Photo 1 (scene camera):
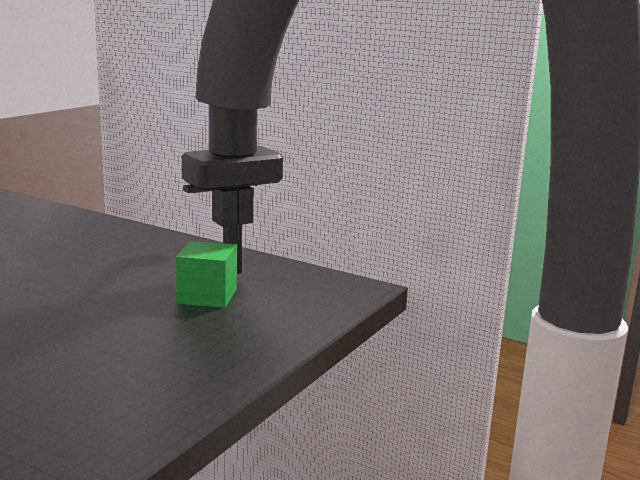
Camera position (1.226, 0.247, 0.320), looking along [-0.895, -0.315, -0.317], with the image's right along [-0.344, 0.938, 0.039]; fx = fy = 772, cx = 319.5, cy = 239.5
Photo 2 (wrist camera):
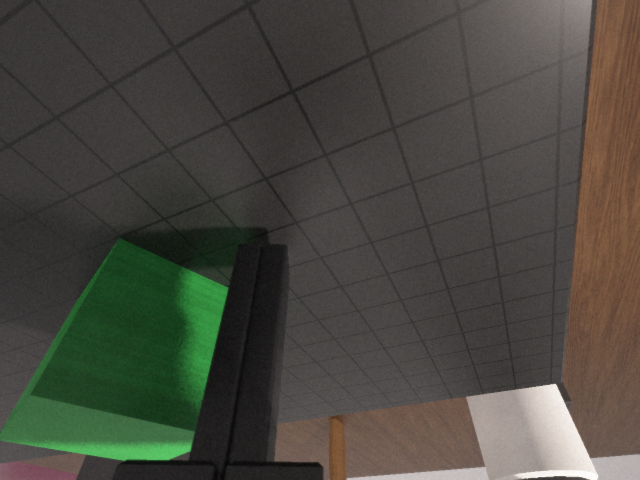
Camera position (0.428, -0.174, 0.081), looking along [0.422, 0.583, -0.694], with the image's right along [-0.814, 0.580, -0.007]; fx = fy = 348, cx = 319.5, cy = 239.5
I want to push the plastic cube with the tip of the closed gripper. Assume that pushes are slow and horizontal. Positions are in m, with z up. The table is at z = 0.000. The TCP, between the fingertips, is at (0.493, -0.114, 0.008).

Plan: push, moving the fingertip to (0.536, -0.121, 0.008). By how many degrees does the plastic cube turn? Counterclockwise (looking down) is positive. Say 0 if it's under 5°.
8
